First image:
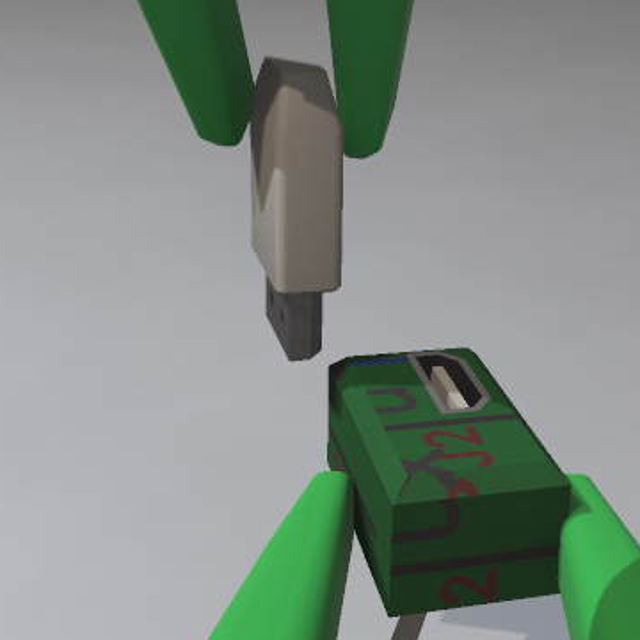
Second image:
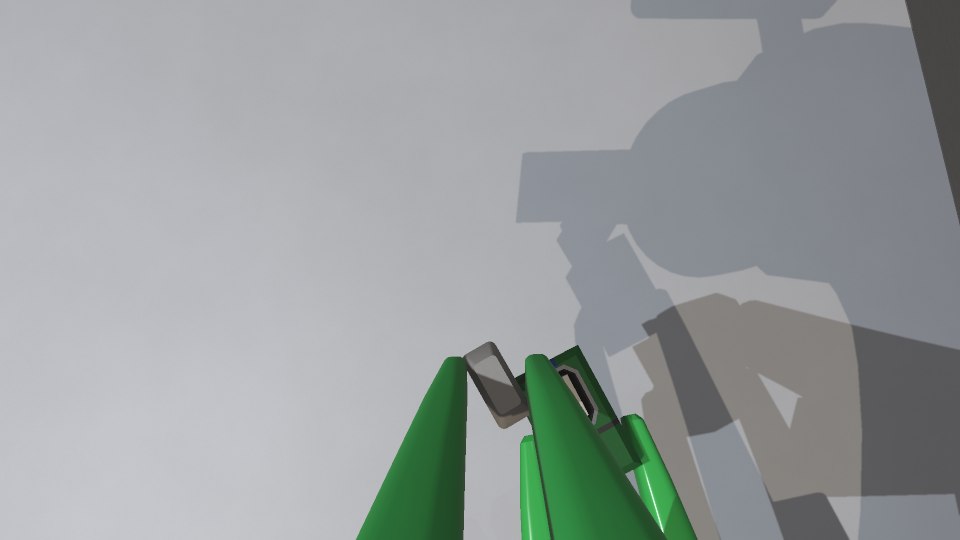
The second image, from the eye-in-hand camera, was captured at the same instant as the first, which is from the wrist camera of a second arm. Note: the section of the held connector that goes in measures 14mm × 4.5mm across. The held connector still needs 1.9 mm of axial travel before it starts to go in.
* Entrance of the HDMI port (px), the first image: (450, 380)
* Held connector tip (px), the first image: (295, 337)
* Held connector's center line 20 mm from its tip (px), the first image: (294, 181)
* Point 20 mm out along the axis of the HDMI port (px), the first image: (459, 222)
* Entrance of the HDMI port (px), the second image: (575, 395)
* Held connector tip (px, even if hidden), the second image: (494, 385)
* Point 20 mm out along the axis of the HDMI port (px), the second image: (588, 396)
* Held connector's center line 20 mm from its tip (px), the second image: (496, 384)
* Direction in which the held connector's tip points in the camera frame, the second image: [0.01, 0.17, 0.98]
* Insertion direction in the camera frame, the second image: [0.01, 0.17, 0.98]
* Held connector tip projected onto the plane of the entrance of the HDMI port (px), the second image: (494, 385)
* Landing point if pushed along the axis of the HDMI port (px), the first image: (295, 350)

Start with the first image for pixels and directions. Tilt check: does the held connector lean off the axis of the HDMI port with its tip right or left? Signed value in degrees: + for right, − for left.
0

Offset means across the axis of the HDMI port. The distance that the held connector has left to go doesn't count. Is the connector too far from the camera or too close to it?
Too far from the camera, by 7 mm.

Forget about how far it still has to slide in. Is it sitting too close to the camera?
No

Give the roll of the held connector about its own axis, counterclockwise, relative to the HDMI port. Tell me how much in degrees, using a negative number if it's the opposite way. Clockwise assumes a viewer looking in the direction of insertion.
2

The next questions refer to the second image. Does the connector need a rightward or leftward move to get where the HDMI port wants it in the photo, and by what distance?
Rightward, 20 mm

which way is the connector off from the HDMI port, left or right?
left
